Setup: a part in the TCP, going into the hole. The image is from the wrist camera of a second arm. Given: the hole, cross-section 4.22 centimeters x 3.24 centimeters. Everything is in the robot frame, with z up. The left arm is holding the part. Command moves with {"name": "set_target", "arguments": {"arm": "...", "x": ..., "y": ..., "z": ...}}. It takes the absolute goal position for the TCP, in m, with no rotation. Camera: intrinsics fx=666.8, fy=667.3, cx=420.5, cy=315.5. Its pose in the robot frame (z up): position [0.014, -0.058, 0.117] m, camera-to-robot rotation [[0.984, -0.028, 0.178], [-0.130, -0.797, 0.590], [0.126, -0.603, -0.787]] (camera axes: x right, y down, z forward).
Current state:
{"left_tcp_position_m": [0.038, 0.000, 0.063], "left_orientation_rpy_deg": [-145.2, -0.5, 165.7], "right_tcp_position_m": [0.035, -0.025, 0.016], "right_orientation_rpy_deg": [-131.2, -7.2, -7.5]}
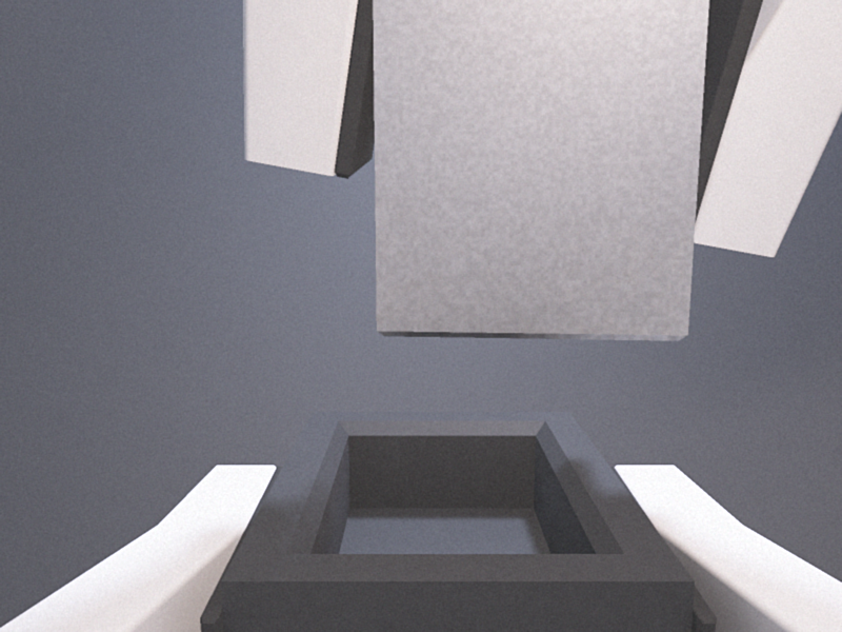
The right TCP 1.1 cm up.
{"name": "set_target", "arguments": {"arm": "right", "x": 0.035, "y": -0.025, "z": 0.027}}
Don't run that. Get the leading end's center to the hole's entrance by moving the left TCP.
{"name": "set_target", "arguments": {"arm": "left", "x": 0.031, "y": -0.011, "z": 0.040}}
